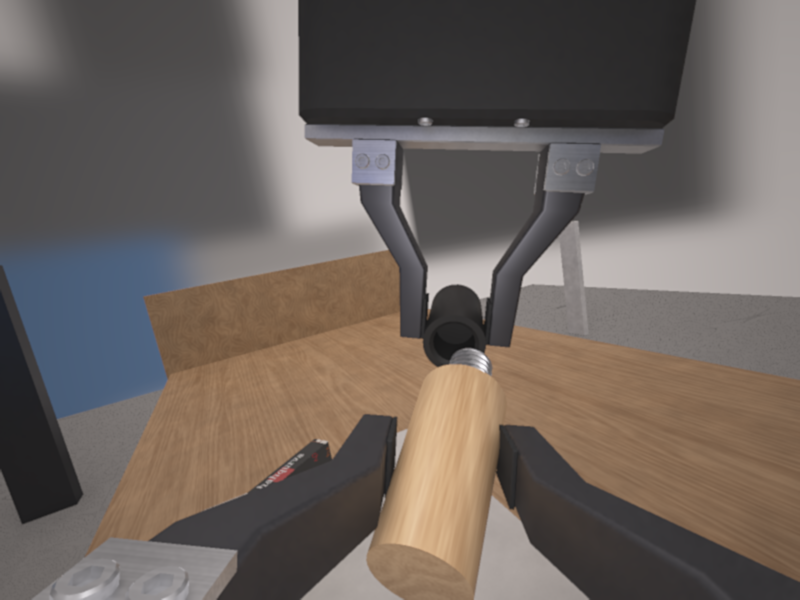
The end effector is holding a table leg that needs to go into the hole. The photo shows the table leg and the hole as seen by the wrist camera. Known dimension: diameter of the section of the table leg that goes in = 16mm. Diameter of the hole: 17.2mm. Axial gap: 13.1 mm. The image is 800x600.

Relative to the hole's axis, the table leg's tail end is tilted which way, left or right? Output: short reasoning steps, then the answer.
Tip at (471, 364)
50 mm back along its center line: (442, 480)
If it were straight, that would be at (474, 461)
The difference has a component of 32.1 px left
At about 3.97 px/mm, that's 32.1 / 3.97 = 8.1 mm
Its tail end leans asin(8.1 / 50) = 9° that way, so its tip points right
=> Left

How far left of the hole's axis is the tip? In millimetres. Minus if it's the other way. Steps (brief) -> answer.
Tip at (471, 364), hole at (453, 344)
Gap along the axis ≈ 13.1 mm
Pushed straight in, it lands at (470, 349)
Its miss has a component of 16.8 px right
Scale that way ≈ 2.48 px/mm
Offset = 16.8 / 2.48 = 6.8 mm
=> -6.8

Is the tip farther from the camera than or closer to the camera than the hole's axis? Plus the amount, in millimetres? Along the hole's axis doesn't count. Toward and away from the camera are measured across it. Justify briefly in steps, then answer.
Tip at (471, 364), hole at (453, 344)
Gap along the axis ≈ 13.1 mm
Pushed straight in, it lands at (470, 349)
Its miss has a component of 4.4 px farther from the camera
Scale that way ≈ 2.22 px/mm
Offset = 4.4 / 2.22 = 2.0 mm
=> 2.0 mm farther

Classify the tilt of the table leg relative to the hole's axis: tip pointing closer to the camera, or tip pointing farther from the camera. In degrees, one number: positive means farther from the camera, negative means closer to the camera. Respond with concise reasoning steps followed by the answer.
Tip at (471, 364)
50 mm back along its center line: (442, 480)
If it were straight, that would be at (474, 461)
The difference has a component of 26.1 px farther from the camera
At about 3.13 px/mm, that's 26.1 / 3.13 = 8.3 mm
Its tail end leans asin(8.3 / 50) = 10° that way, so its tip points closer to the camera
=> -10
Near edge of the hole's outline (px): (454, 324)
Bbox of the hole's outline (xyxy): [432, 324, 475, 363]
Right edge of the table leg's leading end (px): (490, 367)
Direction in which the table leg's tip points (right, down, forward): [0.31, -0.47, 0.83]
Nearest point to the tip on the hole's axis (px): (453, 359)
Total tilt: 13 deg
